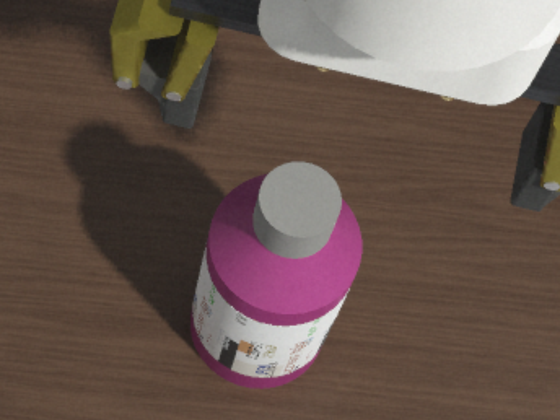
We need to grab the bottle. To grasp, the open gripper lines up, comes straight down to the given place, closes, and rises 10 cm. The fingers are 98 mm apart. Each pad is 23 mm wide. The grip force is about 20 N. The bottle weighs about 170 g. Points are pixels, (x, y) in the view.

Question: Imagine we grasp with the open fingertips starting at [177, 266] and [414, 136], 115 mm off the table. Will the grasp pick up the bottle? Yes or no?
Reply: Yes
